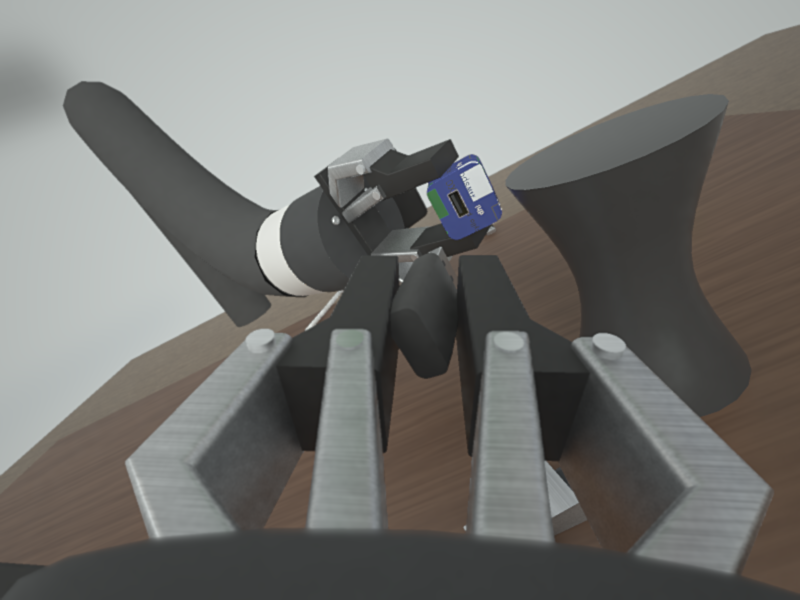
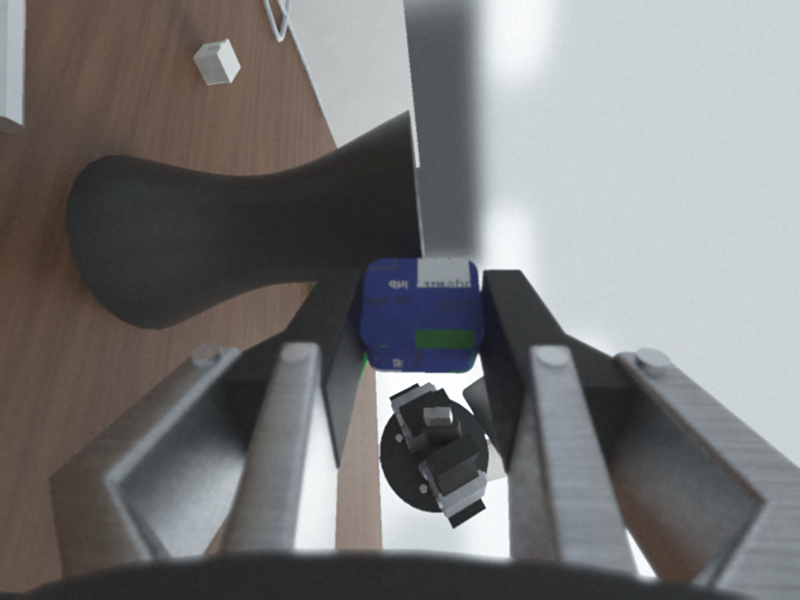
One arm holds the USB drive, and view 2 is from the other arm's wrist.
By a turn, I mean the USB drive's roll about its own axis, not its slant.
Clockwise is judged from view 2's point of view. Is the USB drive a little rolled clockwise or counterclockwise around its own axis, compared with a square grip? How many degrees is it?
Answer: clockwise, 28°

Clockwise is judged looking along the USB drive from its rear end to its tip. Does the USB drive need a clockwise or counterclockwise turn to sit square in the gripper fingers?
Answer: clockwise

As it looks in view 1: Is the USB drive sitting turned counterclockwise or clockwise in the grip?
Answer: counterclockwise
